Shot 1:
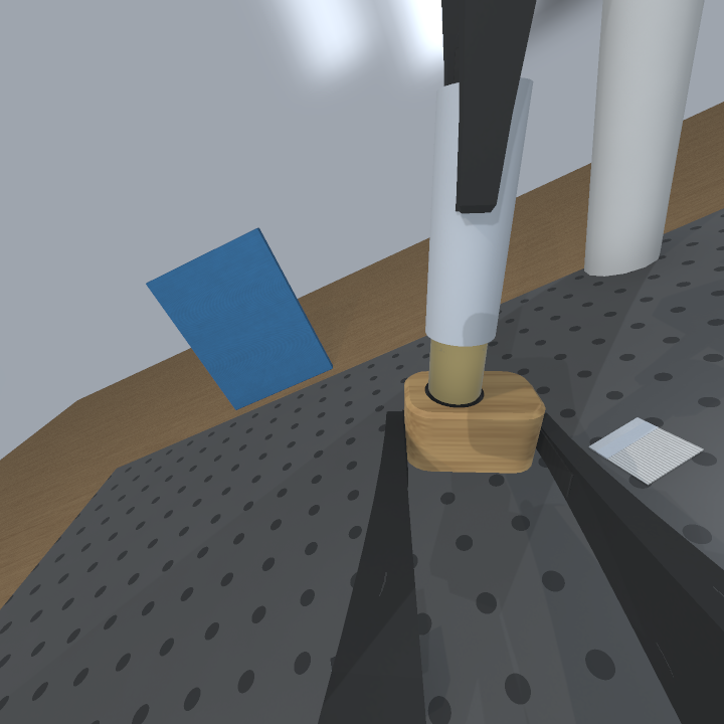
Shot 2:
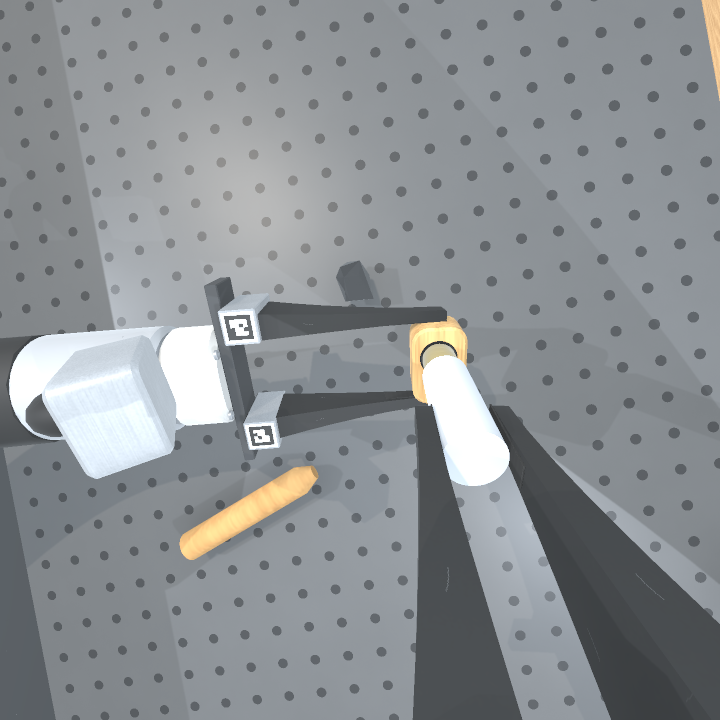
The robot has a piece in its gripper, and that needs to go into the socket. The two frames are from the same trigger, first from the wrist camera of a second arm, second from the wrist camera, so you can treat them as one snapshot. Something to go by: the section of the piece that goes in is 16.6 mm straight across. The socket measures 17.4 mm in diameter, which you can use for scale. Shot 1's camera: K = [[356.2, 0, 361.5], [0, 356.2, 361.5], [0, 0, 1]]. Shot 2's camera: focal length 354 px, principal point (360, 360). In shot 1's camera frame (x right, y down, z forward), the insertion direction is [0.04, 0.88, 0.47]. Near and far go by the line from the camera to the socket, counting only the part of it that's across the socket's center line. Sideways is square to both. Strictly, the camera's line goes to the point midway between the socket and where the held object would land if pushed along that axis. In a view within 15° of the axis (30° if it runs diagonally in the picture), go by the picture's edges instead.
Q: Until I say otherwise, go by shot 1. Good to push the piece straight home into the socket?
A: Yes. It's lined up and straight, so slide it straight in.
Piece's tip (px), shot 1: (454, 390)
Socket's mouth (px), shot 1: (453, 390)
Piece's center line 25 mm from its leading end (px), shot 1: (460, 318)
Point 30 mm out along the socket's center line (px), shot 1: (462, 302)
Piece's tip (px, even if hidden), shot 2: (438, 358)
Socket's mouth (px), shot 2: (438, 358)
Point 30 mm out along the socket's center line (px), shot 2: (448, 385)
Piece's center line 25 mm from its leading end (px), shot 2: (446, 380)
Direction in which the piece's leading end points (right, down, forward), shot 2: [0.07, -0.39, 0.92]
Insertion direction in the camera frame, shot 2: [0.07, -0.39, 0.92]
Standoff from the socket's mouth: 0 mm
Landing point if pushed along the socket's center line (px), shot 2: (438, 358)
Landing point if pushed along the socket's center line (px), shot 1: (453, 390)
